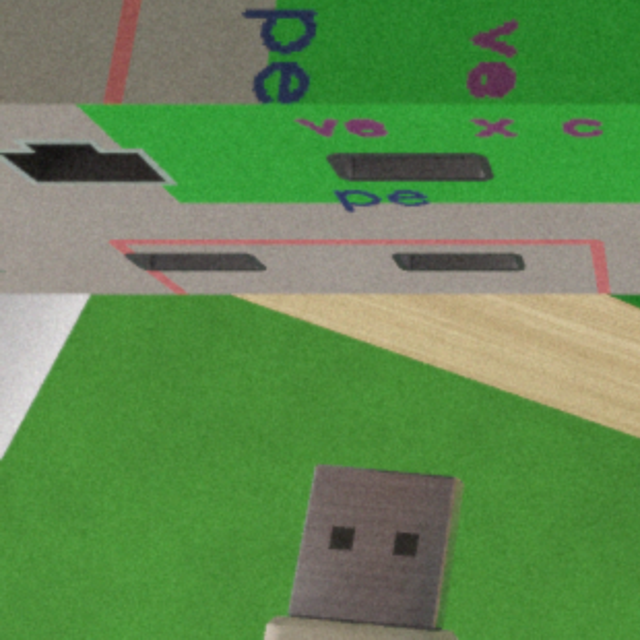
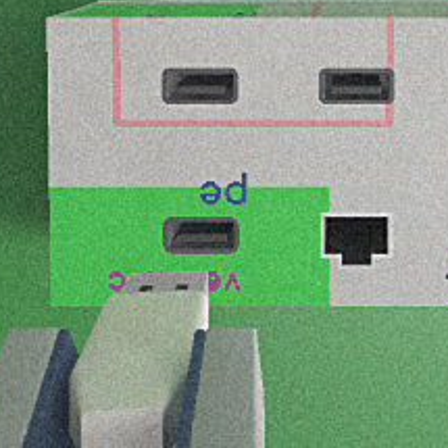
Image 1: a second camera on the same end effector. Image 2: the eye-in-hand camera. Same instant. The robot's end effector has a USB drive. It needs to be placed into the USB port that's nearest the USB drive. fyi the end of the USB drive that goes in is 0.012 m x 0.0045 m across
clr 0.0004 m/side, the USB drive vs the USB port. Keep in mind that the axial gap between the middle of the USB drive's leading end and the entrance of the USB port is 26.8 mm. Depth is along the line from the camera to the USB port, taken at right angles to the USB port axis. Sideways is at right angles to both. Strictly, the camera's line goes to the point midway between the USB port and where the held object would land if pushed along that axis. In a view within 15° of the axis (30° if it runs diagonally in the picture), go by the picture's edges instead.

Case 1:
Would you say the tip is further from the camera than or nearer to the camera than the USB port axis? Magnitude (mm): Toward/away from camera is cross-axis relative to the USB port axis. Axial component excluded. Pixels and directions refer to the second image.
3 mm nearer
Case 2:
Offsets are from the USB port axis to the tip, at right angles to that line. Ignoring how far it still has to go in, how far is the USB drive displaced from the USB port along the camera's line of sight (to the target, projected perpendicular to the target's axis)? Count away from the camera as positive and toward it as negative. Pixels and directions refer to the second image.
-3 mm
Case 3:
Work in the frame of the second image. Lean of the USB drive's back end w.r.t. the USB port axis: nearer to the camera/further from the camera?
Nearer
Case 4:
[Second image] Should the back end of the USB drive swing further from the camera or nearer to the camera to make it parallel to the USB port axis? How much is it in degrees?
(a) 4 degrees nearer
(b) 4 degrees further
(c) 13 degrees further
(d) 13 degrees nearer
b
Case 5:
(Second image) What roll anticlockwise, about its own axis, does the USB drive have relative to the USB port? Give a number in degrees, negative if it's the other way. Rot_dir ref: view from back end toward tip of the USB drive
0
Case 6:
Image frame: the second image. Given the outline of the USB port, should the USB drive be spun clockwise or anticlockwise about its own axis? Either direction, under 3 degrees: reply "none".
none
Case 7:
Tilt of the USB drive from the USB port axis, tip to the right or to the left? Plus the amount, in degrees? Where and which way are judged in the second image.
4 degrees left
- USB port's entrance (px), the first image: [411, 167]
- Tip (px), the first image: [391, 472]
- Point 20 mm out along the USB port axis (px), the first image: [392, 385]
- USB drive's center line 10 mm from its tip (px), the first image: [371, 597]
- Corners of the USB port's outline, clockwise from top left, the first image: [334, 156], [477, 156], [485, 177], [348, 177]
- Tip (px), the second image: [169, 286]
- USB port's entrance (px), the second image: [201, 235]
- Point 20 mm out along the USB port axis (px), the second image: [178, 284]
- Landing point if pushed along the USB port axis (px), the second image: [201, 219]
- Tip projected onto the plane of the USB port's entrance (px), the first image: [416, 179]
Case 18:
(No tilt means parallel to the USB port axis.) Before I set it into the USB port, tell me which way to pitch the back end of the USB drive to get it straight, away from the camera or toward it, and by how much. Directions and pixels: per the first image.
Toward the camera by 3°
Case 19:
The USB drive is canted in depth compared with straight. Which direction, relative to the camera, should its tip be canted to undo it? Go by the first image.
Away from the camera
